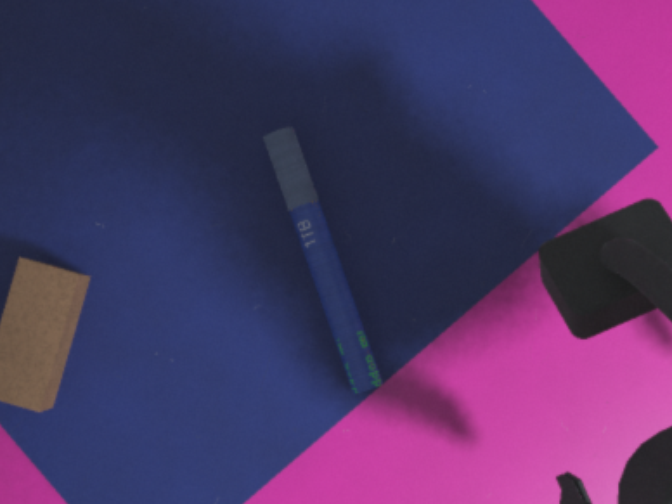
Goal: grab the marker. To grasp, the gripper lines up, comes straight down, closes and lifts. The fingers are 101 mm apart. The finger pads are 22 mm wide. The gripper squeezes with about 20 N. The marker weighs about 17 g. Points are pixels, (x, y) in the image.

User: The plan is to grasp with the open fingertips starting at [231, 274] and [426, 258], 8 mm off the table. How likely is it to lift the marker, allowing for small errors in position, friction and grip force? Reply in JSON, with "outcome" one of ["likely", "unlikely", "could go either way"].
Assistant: {"outcome": "could go either way"}
